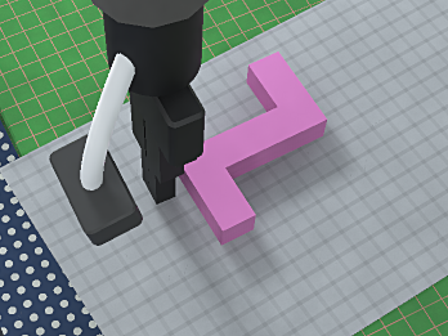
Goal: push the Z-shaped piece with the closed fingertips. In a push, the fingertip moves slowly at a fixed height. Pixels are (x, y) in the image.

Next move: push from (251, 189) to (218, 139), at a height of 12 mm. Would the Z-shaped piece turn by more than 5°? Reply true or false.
true
